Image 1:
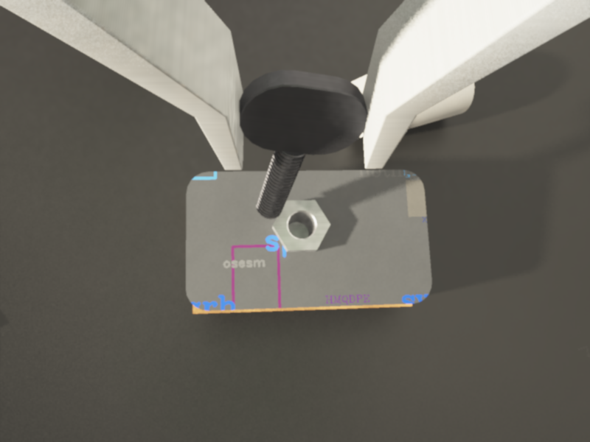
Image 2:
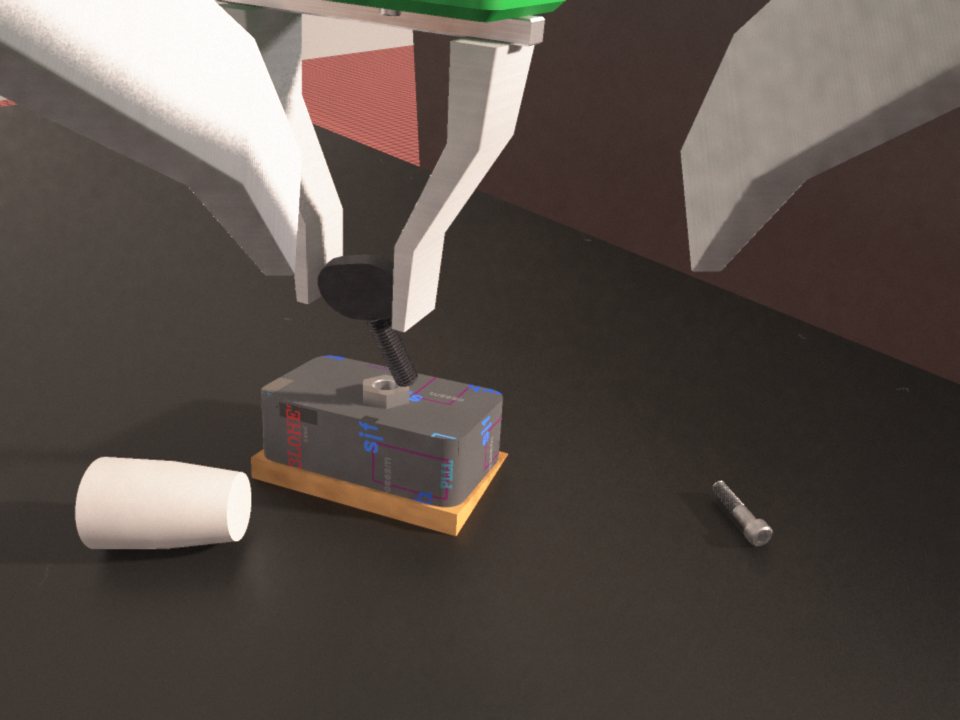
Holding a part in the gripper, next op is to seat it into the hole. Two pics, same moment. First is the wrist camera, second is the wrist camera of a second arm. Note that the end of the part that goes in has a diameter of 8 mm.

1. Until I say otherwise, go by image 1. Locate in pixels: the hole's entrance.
(301, 224)

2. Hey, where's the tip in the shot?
(268, 208)

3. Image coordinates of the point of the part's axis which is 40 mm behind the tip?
(306, 109)

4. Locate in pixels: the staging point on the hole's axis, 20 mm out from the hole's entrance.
(308, 212)

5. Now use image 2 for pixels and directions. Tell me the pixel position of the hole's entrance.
(386, 384)

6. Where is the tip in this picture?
(407, 379)

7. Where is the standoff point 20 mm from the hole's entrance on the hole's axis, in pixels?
(386, 329)

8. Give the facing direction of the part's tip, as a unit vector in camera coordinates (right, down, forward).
[0.29, 0.75, 0.60]

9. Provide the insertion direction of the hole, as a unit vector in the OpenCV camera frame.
[-0.05, 0.93, 0.37]

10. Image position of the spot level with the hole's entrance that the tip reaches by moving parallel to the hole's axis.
(406, 394)

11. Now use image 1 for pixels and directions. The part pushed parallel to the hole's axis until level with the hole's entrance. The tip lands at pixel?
(268, 212)

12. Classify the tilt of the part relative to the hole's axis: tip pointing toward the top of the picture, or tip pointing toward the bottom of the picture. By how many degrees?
Down, 23 deg

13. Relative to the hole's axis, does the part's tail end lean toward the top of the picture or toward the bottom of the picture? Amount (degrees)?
Up, 23 deg

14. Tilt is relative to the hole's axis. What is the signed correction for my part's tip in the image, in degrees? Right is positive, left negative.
11°

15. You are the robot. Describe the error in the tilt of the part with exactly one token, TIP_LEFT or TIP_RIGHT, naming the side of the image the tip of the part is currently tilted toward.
TIP_LEFT

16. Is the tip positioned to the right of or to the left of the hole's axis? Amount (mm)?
Left, 10 mm

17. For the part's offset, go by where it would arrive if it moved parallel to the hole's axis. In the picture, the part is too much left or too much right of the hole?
Too much left

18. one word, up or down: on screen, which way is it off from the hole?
up

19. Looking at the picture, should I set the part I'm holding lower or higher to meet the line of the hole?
lower

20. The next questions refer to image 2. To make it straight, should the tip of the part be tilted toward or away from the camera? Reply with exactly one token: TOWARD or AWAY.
TOWARD

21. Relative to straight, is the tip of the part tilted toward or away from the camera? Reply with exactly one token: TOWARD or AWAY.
AWAY
